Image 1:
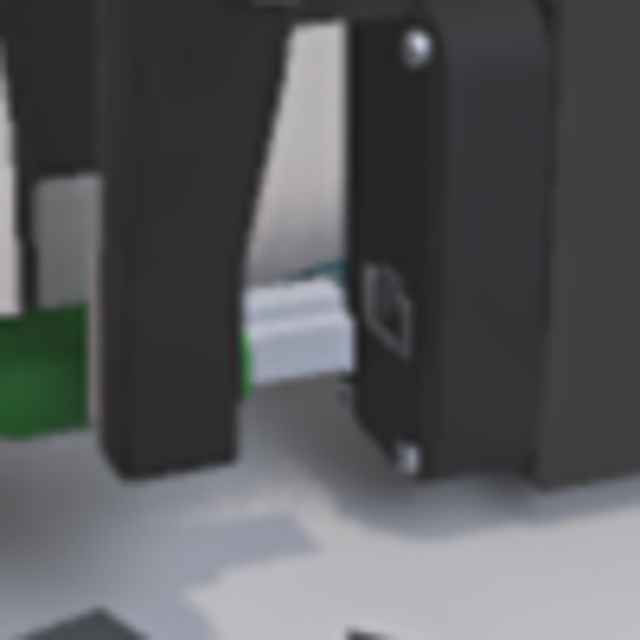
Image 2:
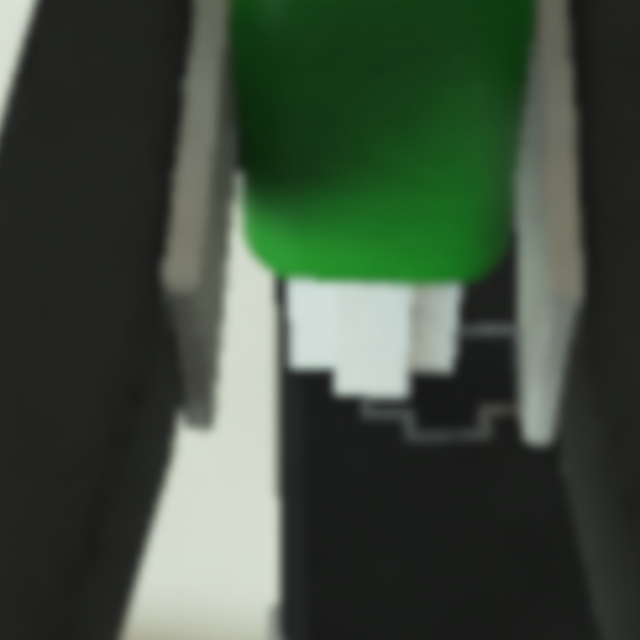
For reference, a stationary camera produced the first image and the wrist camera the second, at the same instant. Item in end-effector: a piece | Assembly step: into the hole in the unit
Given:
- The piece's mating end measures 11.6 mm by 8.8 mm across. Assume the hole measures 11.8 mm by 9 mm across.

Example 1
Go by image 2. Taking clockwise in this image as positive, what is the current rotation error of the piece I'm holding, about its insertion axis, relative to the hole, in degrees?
+4°
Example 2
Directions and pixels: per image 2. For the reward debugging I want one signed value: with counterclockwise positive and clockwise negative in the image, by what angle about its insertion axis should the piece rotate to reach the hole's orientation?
4°
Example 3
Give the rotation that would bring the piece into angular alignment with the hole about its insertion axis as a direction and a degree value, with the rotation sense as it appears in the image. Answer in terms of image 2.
anticlockwise 4 deg
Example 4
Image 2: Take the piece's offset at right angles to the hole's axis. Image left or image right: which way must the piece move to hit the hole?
Image right
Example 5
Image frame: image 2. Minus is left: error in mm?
-5.6 mm
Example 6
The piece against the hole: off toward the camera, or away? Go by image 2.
toward the camera
